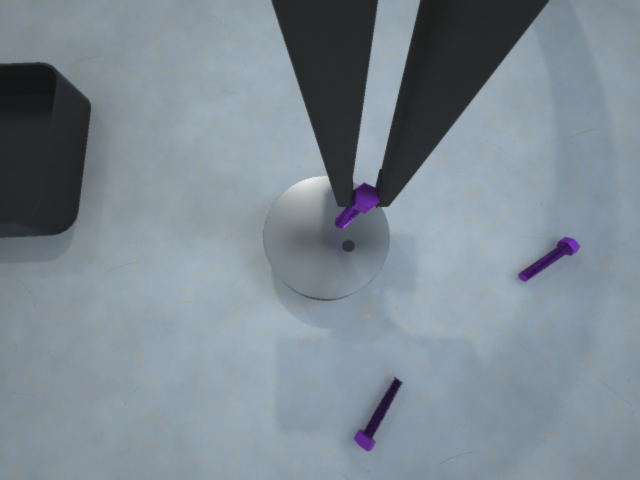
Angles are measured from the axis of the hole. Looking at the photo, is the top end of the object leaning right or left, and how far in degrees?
Right, 11°
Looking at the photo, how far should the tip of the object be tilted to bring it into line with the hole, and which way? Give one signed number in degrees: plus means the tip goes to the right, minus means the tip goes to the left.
11°
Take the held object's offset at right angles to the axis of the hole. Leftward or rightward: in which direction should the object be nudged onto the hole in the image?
Rightward
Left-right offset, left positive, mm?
7.0 mm
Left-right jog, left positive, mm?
-7.0 mm
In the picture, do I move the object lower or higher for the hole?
Move it lower in the picture.
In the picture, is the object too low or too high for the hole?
It's too high in the picture.
